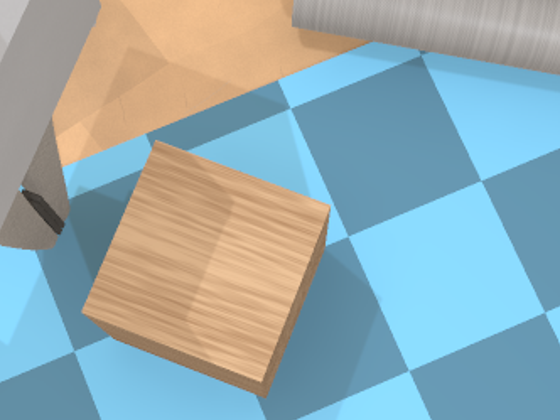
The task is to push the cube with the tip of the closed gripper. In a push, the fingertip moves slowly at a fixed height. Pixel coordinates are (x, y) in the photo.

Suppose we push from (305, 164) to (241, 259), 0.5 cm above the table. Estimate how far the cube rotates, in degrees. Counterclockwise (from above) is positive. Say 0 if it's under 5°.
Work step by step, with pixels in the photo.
In the photo, it goes mostly down.
The center of mass is at (214, 277). Projected to the push's height, it's at (219, 291).
The push's line passes through the center of mass.
Pushing down, through the center of mass, slides it with almost no turn.
Answer: 0
